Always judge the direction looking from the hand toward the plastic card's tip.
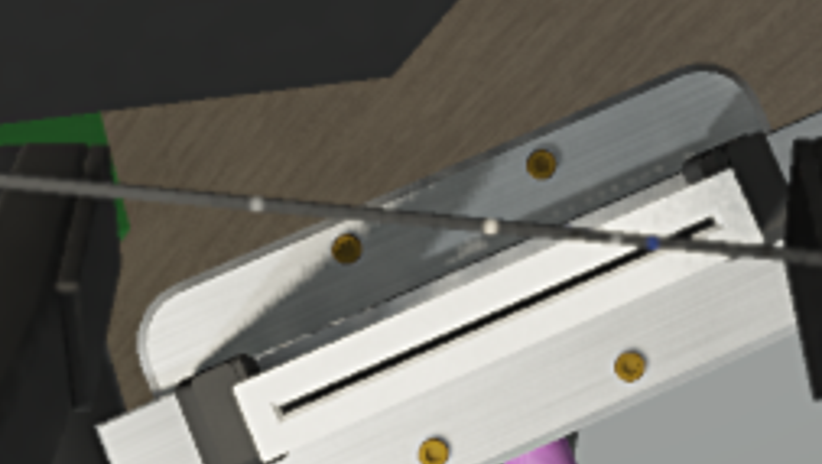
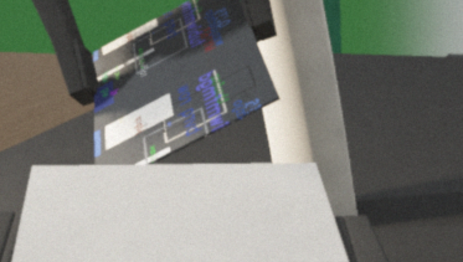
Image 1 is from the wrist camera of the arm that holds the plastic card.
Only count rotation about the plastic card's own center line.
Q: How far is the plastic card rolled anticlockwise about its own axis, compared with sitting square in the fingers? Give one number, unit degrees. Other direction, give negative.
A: -6

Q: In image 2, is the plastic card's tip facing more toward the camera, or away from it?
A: toward

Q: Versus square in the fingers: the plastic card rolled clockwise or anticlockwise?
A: clockwise

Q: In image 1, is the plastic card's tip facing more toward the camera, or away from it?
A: away
